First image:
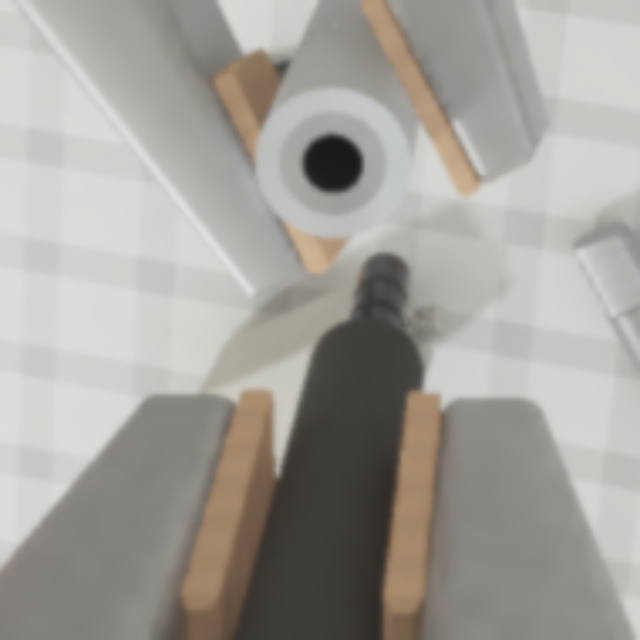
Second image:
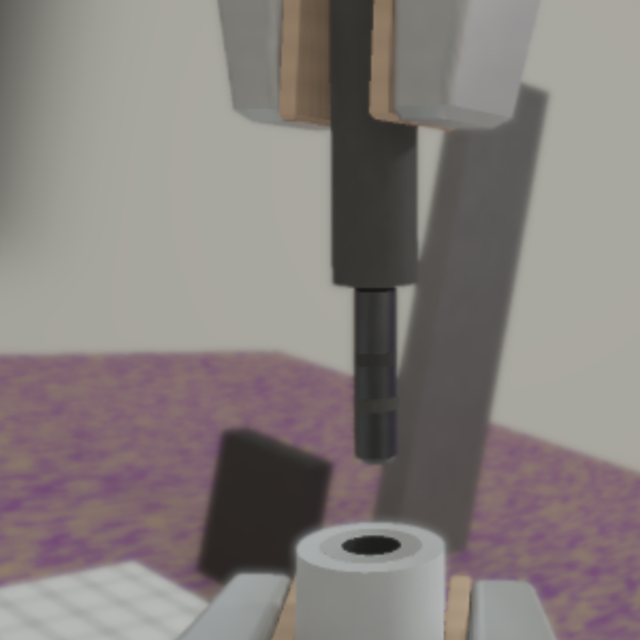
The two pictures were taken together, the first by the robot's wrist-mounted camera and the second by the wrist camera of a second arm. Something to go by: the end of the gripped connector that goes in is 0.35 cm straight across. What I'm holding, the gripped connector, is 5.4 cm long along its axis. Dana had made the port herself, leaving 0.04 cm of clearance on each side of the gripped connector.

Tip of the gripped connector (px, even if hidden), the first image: (385, 274)
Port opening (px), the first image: (333, 163)
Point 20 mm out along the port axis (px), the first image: (293, 298)
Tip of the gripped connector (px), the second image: (376, 460)
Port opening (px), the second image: (371, 545)
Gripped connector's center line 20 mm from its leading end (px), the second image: (374, 206)
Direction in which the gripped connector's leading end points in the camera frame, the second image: [0.00, 1.00, 0.02]
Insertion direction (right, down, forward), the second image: [-0.02, 1.00, -0.01]
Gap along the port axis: 4.3 mm
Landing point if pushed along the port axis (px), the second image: (375, 515)
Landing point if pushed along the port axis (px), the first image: (391, 246)
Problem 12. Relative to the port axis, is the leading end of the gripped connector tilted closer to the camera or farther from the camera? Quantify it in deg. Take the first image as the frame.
Farther, 2°
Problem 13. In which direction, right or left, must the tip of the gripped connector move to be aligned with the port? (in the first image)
Left
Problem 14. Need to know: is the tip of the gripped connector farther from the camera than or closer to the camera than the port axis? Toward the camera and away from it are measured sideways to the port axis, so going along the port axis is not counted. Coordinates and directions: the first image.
Farther
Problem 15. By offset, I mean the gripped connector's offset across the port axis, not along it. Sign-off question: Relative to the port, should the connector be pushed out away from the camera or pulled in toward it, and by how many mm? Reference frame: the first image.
In toward the camera, 4.8 mm
